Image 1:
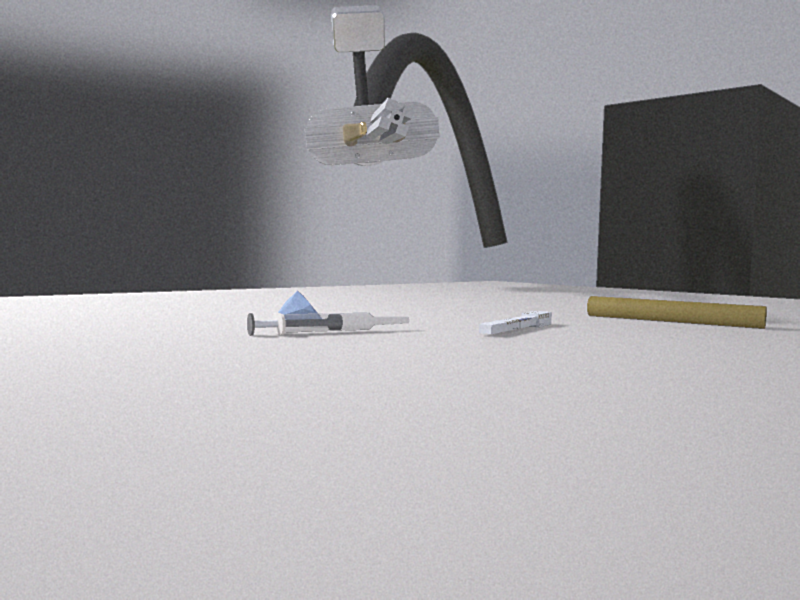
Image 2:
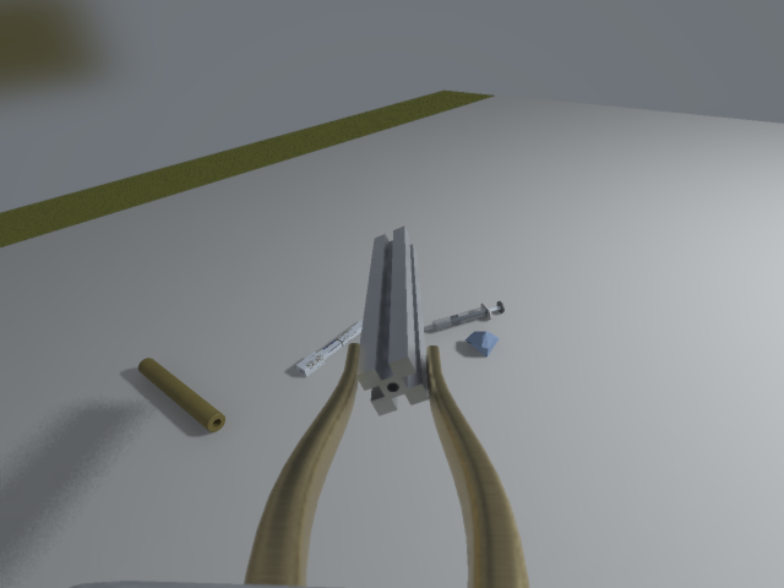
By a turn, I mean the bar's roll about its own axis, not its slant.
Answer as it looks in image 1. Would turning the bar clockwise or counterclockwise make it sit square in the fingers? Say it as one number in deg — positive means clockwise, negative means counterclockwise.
-25.1

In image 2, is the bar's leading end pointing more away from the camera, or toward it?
away

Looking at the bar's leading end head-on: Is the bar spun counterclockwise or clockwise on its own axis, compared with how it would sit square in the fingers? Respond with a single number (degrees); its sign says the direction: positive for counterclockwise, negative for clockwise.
-25.1

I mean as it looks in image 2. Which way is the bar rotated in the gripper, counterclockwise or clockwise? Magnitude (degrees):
25.1 deg counterclockwise

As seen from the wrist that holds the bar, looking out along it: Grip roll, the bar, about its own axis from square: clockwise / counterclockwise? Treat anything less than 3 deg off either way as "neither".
counterclockwise
